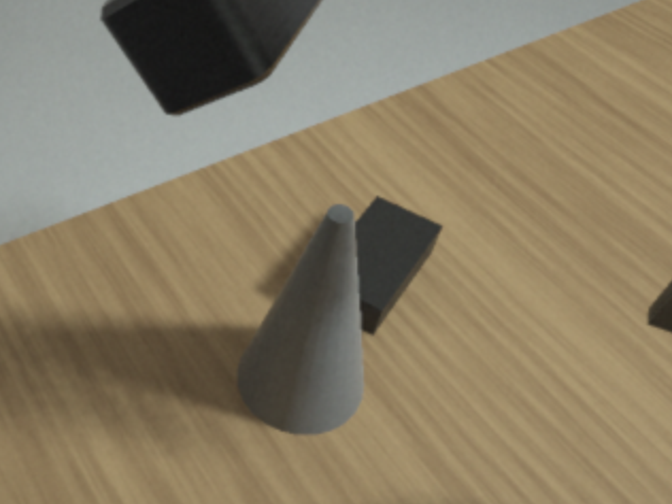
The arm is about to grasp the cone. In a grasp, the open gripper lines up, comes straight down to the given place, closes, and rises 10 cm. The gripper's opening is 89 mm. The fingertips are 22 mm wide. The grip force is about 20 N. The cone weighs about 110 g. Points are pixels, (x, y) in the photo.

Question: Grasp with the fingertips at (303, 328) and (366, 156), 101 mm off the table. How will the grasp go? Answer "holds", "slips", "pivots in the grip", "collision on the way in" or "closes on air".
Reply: holds
